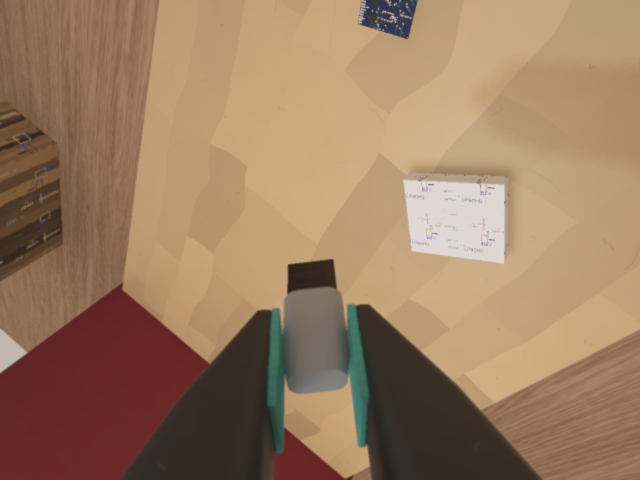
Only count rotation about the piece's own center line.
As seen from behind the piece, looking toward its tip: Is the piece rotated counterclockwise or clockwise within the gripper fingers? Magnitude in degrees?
Counterclockwise, 4.8 deg
